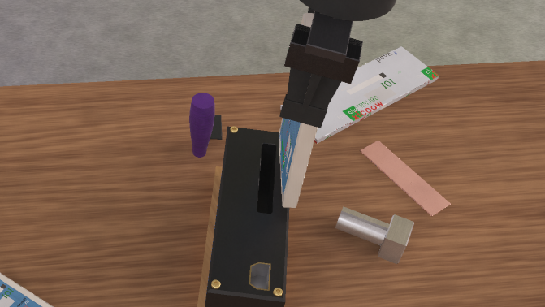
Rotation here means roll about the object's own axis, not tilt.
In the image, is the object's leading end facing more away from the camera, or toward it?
Away

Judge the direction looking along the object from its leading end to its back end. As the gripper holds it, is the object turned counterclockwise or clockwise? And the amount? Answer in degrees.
13° clockwise

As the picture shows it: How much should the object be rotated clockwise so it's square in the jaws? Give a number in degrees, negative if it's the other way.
+13
